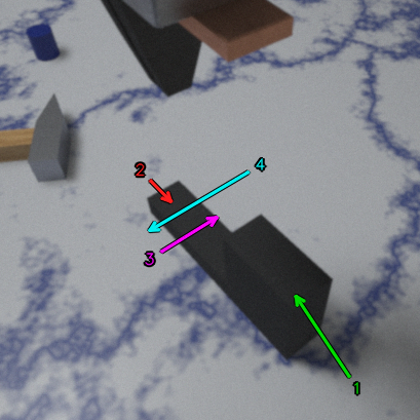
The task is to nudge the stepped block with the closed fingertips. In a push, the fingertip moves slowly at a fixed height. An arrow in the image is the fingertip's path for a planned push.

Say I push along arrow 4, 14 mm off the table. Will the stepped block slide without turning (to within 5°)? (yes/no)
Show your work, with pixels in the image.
The push goes from [248, 172] to [149, 230].
In the image, it goes mostly left.
The center of mass is at [249, 270]. Projected to the push's height, it's at [249, 280].
The push's line passes above the center of mass.
Pushing left, above the center of mass, turns it counterclockwise.
Answer: no
